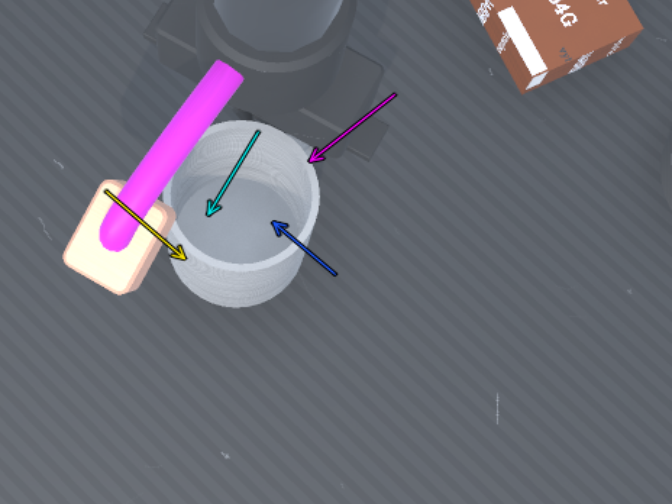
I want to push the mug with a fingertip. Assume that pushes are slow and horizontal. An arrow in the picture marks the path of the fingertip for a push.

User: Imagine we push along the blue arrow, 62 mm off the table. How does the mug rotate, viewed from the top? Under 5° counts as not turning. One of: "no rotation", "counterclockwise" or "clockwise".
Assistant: no rotation
